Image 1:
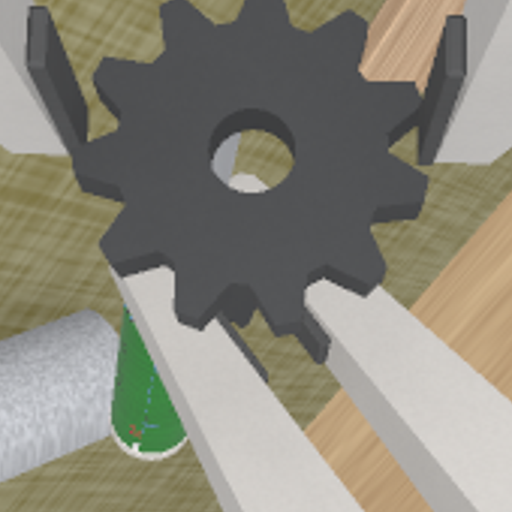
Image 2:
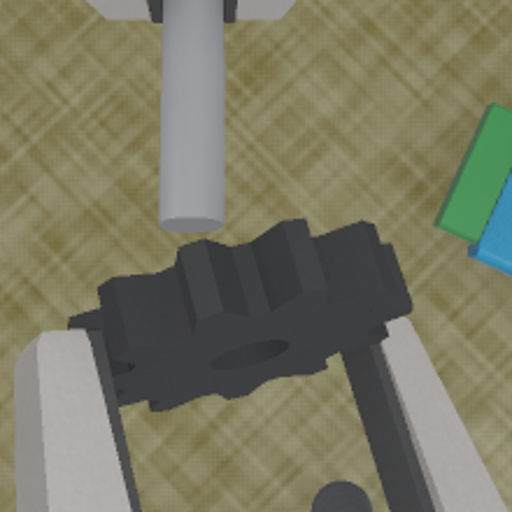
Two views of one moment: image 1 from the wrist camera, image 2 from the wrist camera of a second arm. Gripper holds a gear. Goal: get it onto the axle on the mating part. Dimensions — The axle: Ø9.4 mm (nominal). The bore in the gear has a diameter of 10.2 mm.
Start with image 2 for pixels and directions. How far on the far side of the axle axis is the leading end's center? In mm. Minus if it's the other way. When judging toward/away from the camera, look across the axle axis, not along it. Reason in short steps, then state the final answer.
Image 2: leading end at (231, 290), axle at (191, 225)
Image 1: leading end at (253, 170), axle at (211, 106)
Let g be the gap along the axis, d the offset away from image 2's camera, and s the offset to the right in image 2
s ≈ 5.5 mm
In image 2 it looks 8.2 mm out along the axis: 0.97 g + 0.24 d = 8.2
In image 1 it looks 6.5 mm across the axis (right is positive): -0.65 d - 0.76 s = 6.5
Solving: g = 12.5 mm, d = -16.4 mm
Answer: -16.4
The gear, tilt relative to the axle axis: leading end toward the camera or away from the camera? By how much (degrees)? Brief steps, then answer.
If it were straight, the gear would be seen about 79° from end-on
It's seen about 72° from end-on
Its tail end leans 79 - 72 = 7° toward the camera, so its leading end points away from the camera
Answer: away, 7 degrees
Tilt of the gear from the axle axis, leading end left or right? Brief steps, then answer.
Leading end at (231, 290)
10 mm back along its center line: (252, 366)
If it were straight, that would be at (232, 371)
The difference has a component of 20.4 px right
At about 8.11 px/mm, that's 20.4 / 8.11 = 2.5 mm
Its tail end leans asin(2.5 / 10) = 14° that way, so its leading end points left
Answer: left
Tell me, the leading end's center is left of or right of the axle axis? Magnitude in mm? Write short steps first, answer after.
Leading end at (231, 290), axle at (191, 225)
Gap along the axis ≈ 12.5 mm
Pushed straight on, it lands at (231, 195)
Its miss has a component of 39.9 px right
Scale that way ≈ 7.31 px/mm
Offset = 39.9 / 7.31 = 5.5 mm
Answer: right, 5.5 mm
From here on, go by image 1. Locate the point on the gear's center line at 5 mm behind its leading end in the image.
(252, 158)
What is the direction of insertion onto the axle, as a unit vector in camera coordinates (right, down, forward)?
[-0.15, 0.41, 0.90]
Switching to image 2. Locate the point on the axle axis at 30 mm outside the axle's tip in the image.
(189, 441)
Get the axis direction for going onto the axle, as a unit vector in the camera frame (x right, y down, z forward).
[0.00, -0.95, 0.32]
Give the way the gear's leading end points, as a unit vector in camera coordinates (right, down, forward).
[-0.25, -0.86, 0.43]
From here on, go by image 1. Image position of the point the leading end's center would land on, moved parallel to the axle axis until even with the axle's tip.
(240, 217)
